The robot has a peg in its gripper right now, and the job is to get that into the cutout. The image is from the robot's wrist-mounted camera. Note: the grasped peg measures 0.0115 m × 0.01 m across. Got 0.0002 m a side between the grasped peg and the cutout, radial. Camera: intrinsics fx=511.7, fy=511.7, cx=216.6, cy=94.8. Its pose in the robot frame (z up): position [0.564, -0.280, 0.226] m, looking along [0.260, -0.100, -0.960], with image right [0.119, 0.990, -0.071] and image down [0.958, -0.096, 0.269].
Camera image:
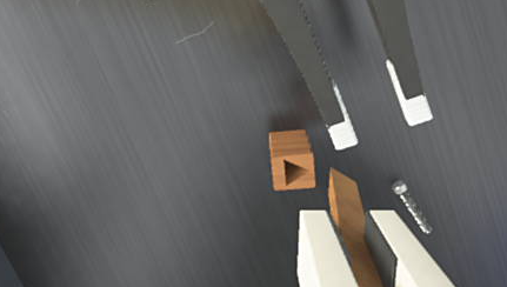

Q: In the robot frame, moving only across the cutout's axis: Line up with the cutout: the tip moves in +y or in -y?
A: -y
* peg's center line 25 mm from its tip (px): (344, 213)
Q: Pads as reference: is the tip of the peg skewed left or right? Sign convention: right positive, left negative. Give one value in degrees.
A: +8
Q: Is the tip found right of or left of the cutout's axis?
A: right
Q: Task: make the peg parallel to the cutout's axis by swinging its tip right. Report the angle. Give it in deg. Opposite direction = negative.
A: -4
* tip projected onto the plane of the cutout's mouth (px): (333, 168)
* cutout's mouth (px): (293, 172)
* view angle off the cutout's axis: 24°
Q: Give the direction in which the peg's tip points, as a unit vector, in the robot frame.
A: [-0.01, 0.08, -1.00]
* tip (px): (338, 181)
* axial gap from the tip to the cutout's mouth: 12.1 mm
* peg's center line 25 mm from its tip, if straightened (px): (349, 212)
